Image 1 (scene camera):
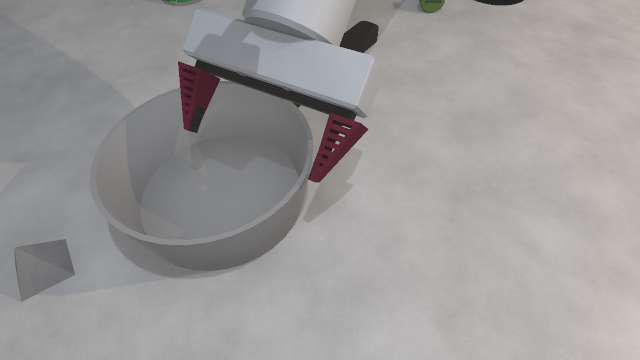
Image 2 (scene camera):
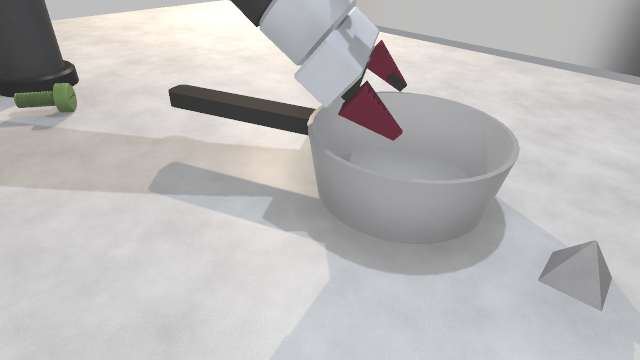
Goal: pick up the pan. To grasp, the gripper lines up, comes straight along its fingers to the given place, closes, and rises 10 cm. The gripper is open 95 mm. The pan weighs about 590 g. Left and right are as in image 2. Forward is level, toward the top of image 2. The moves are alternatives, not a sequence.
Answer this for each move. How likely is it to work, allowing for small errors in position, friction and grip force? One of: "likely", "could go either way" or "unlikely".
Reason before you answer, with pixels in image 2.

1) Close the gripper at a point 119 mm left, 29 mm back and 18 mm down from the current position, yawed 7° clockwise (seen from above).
Open fingertips: (215, 171) and (275, 117)
Their height above the table: 38 mm
Way in: a finger hits the pan at (254, 98).
Answer: unlikely

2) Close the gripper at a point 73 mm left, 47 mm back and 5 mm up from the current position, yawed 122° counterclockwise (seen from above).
Open fingertips: (241, 133) and (370, 116)
Their height above the table: 61 mm
Way in: clear.
Between the pads: nothing. They close 6 mm to the side of it.
Answer: unlikely
